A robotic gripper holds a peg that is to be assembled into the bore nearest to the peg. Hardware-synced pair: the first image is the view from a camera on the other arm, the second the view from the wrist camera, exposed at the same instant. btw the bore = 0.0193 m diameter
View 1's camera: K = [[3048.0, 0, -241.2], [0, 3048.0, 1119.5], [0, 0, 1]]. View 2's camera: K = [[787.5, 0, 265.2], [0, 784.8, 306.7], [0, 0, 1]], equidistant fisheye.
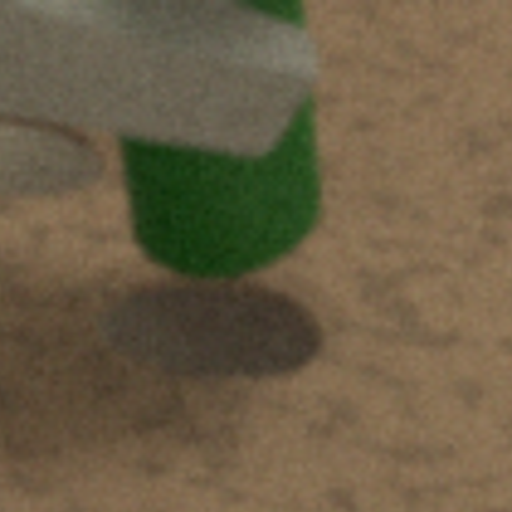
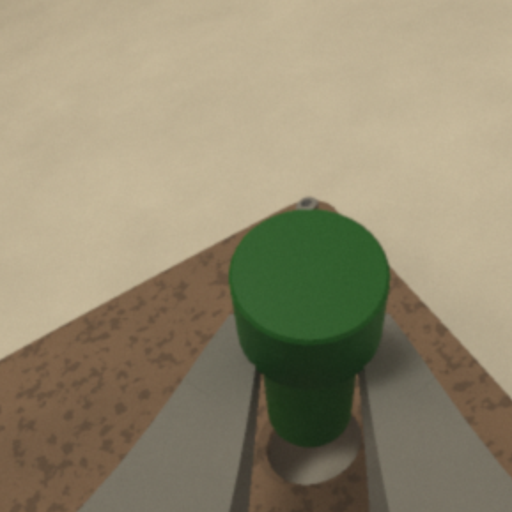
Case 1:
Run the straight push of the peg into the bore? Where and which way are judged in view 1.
No. Tilt the peg's top 12° right and 18° away from the camera, pivoting on its lower end. Move the peg 1.9 mm away from the camera. Then slide it straight in.
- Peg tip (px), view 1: (228, 225)
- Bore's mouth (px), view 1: (211, 312)
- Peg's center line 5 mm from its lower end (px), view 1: (221, 177)
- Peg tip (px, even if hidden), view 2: (309, 411)
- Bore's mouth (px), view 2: (312, 438)
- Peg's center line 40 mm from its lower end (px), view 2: (309, 301)
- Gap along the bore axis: 8.7 mm
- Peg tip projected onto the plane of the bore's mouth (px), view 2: (321, 437)
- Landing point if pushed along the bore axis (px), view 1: (213, 323)

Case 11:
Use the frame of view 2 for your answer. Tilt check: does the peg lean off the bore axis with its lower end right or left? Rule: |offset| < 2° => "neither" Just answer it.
Left

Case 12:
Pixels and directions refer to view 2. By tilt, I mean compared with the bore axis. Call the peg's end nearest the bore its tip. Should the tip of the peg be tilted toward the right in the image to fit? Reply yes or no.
yes
